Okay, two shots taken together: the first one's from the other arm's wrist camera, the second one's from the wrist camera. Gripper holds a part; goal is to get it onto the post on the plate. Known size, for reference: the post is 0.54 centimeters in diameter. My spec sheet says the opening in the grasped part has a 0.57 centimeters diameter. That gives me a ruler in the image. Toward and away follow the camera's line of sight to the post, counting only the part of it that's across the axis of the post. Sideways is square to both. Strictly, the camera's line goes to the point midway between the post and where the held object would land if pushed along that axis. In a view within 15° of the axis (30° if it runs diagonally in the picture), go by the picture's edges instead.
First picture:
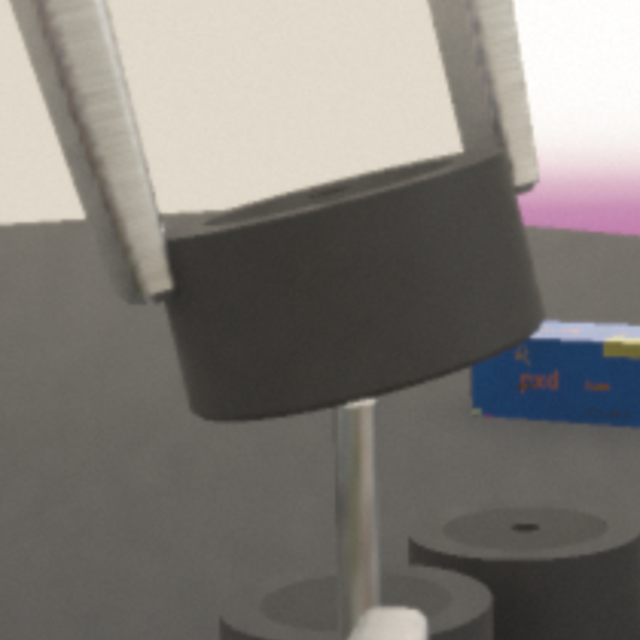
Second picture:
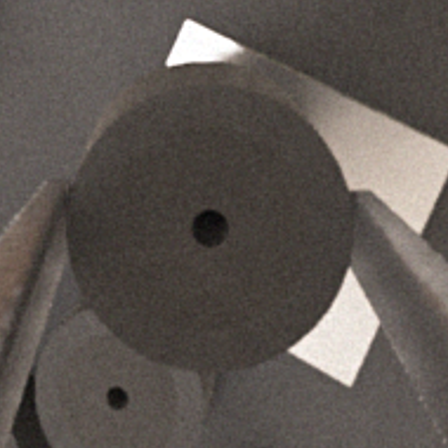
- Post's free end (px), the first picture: [355, 402]
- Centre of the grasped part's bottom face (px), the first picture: [371, 364]
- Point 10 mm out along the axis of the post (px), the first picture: [353, 322]
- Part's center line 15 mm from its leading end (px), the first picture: [341, 243]
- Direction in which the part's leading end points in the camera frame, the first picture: [0.24, 0.97, -0.02]
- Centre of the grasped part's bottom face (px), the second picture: [203, 179]
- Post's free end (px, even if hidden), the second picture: [196, 220]
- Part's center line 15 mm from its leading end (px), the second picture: [207, 212]
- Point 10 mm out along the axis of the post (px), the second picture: [187, 238]
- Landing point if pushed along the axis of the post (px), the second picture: [208, 171]
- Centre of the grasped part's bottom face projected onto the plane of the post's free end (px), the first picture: [372, 415]
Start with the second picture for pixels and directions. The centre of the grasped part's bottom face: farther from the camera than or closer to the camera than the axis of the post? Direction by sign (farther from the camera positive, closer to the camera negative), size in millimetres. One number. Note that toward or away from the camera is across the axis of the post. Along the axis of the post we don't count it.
-9.2
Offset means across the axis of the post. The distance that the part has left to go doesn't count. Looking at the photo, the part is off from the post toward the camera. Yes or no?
Yes
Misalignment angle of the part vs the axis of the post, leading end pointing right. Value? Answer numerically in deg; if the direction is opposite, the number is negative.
-12
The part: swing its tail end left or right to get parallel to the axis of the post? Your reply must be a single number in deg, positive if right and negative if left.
-12
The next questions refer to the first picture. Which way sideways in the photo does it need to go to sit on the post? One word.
left
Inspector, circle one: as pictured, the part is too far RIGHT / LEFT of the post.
Right
